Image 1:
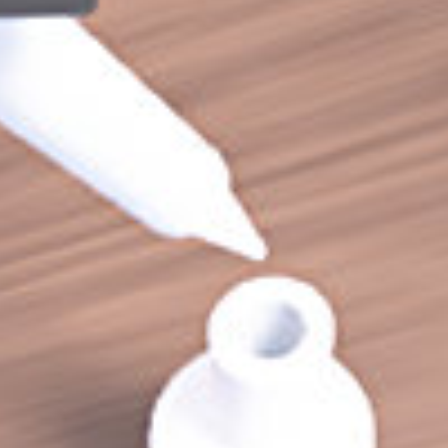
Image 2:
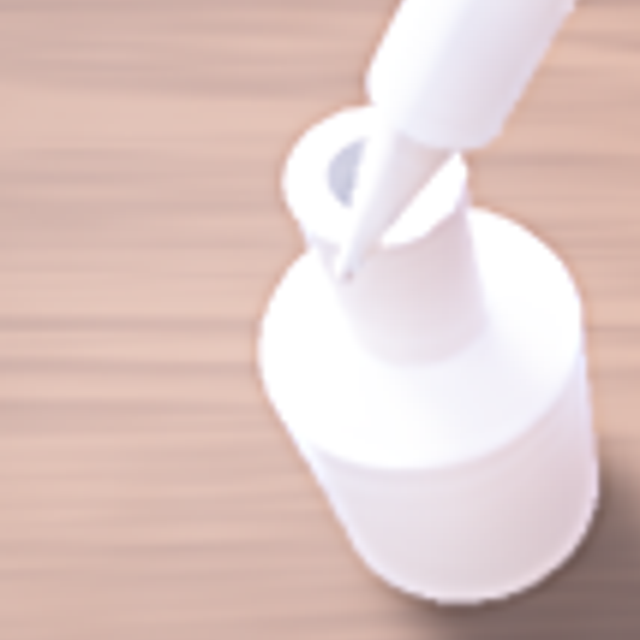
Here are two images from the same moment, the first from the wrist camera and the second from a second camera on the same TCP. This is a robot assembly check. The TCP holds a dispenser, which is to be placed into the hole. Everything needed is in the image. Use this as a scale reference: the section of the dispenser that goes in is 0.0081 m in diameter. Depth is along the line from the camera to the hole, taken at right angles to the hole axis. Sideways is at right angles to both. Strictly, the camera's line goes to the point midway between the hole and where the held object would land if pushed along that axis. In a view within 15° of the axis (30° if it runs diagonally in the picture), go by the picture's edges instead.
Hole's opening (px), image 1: (270, 329)
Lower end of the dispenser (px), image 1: (258, 251)
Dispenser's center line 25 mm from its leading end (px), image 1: (189, 196)
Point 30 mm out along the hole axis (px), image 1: (286, 195)
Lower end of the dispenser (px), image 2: (343, 275)
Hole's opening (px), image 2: (375, 174)
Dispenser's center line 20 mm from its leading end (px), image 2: (411, 148)
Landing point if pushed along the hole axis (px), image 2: (344, 278)
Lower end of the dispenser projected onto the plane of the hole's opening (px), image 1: (258, 254)
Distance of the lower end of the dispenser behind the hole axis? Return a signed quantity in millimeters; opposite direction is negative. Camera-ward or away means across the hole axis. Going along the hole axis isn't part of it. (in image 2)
-11
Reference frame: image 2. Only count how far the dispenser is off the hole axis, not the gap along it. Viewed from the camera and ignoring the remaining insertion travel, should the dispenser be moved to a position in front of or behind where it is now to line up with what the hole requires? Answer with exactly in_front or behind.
behind
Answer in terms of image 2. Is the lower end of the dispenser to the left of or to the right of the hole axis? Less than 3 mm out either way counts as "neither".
Left
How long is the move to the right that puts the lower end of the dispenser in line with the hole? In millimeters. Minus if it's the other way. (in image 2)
6
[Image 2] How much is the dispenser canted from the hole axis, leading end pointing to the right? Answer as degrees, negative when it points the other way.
-27
